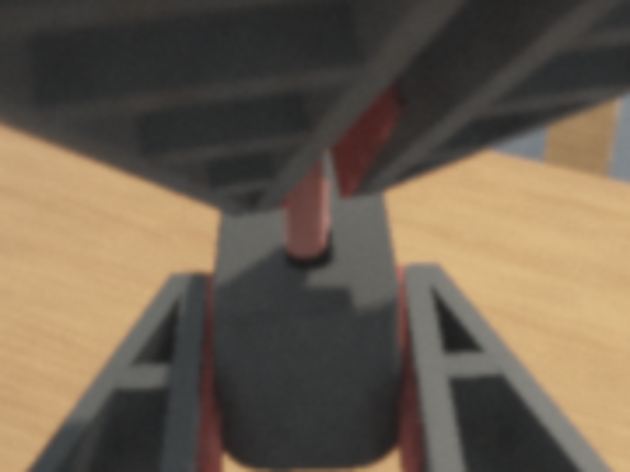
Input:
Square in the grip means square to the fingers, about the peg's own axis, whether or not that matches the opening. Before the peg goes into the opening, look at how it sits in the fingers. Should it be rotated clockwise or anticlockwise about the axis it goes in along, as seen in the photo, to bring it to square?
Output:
It should be rotated anticlockwise.

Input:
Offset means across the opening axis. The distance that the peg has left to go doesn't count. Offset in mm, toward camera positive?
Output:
1.4 mm

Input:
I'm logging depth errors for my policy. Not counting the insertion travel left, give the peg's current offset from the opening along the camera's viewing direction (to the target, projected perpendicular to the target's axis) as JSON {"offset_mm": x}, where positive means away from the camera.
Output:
{"offset_mm": -1.4}

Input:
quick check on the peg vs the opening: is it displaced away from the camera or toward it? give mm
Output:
toward the camera, 1.4 mm
